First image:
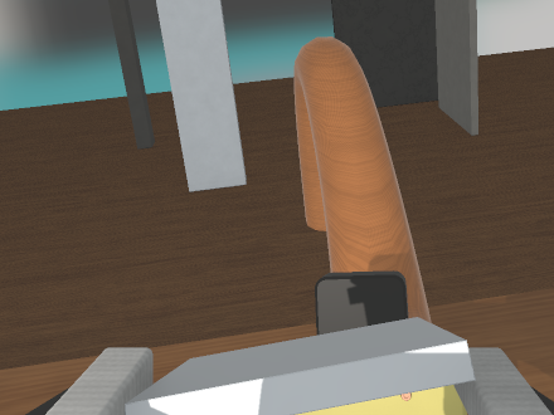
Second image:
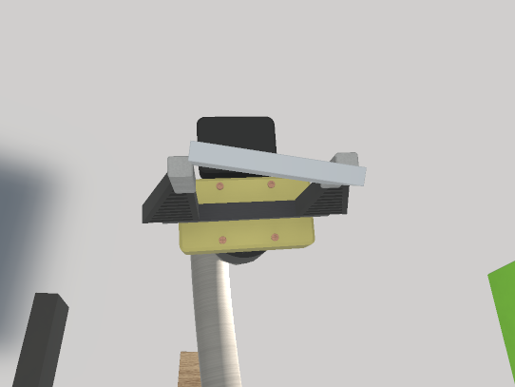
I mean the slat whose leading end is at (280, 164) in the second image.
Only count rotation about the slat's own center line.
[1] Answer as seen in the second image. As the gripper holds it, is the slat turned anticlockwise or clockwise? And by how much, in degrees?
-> 9.7 deg clockwise

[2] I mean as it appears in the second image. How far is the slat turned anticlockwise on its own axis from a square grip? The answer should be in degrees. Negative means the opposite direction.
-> -9.7

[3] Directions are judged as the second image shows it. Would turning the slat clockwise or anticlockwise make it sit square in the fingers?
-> Anticlockwise

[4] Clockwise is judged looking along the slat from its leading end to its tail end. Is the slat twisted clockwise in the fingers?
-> Yes
